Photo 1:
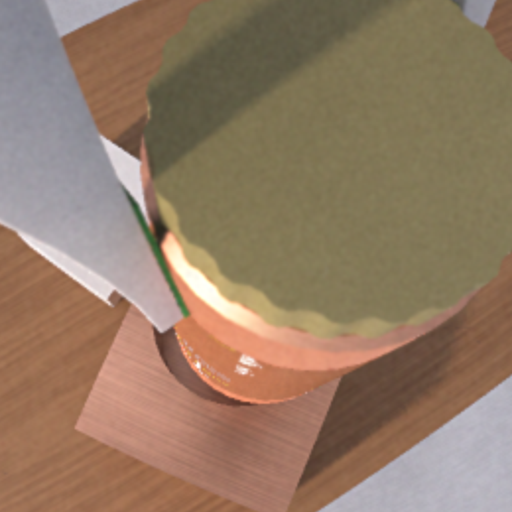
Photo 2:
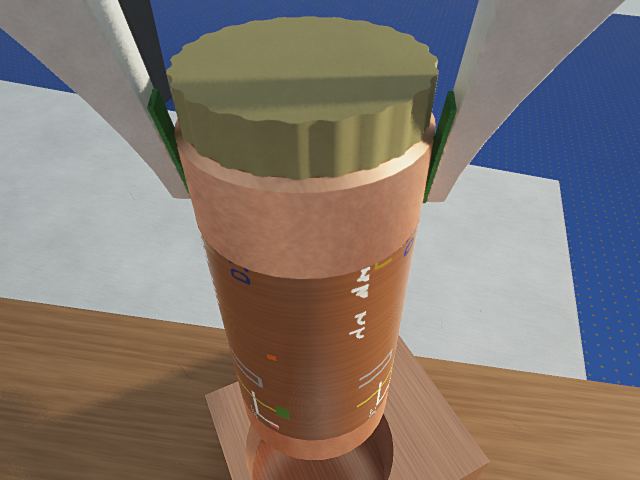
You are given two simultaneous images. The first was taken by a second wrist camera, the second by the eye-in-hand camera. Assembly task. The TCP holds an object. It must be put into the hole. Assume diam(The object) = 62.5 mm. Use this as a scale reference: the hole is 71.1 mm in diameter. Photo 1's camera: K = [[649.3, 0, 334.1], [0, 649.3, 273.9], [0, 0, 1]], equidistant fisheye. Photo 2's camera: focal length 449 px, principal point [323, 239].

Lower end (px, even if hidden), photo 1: [263, 315]
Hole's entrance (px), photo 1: [239, 319]
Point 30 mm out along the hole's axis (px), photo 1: [240, 304]
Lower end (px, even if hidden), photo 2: [315, 388]
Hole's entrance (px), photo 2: [319, 442]
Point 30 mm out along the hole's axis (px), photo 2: [321, 414]
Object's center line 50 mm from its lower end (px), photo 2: [312, 319]
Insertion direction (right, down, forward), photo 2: [-0.03, 0.72, 0.69]
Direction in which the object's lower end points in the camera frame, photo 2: [0.01, 0.73, 0.68]
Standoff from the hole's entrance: 35.7 mm
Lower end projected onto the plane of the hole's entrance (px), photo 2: [314, 423]
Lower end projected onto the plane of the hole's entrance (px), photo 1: [258, 331]
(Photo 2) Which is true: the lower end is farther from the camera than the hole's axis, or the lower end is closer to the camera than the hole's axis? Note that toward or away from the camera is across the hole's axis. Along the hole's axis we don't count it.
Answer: Farther
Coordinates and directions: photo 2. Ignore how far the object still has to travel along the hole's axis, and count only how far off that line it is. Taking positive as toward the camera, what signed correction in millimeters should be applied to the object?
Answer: +9.0 mm
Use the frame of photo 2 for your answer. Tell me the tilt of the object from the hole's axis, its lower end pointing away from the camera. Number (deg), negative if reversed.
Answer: -1
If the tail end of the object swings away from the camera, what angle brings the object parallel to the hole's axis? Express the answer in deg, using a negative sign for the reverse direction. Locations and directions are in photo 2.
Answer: -1
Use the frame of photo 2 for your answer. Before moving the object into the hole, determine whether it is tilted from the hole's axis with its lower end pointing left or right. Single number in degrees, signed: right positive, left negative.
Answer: 2
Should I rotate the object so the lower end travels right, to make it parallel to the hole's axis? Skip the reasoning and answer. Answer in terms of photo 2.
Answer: No
